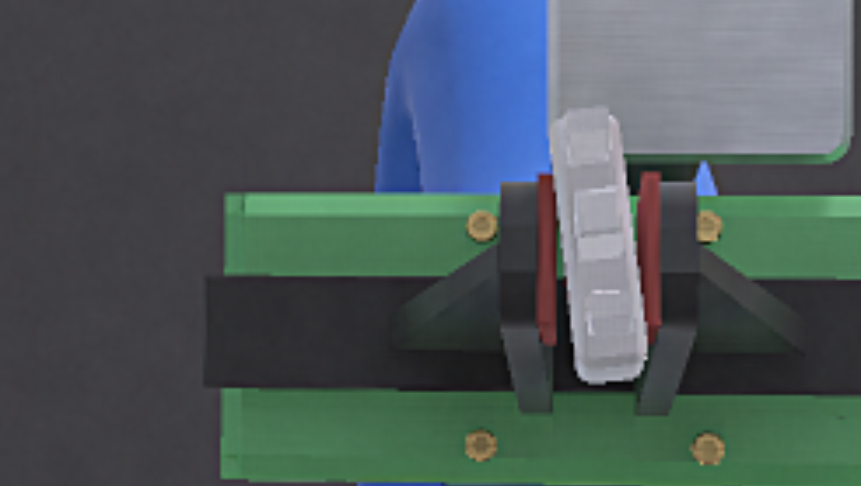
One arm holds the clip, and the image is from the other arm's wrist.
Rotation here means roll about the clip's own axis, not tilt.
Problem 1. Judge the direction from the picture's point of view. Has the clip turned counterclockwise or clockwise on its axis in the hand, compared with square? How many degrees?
7° counterclockwise
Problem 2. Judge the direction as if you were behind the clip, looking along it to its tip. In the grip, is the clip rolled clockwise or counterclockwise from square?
Clockwise
